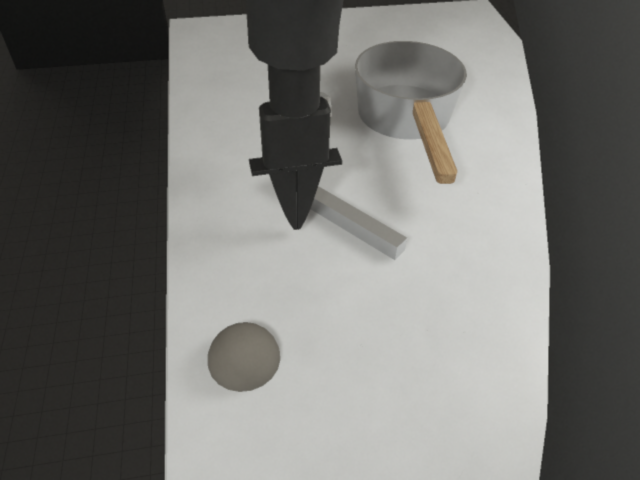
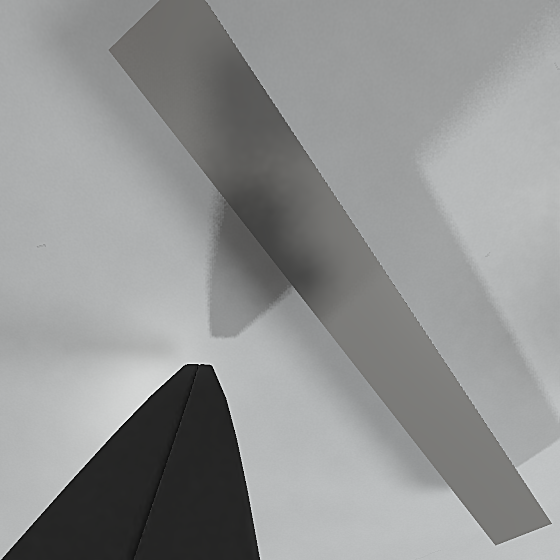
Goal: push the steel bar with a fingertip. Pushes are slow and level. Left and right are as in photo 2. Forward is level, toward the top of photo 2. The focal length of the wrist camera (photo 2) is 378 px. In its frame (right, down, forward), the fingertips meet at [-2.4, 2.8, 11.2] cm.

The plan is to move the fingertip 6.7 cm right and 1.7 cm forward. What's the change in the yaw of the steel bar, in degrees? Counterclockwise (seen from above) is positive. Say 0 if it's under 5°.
0

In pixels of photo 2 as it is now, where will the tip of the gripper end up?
[435, 325]

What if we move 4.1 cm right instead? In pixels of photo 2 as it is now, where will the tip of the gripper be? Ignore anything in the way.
[337, 374]

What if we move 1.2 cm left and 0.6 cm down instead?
[166, 360]
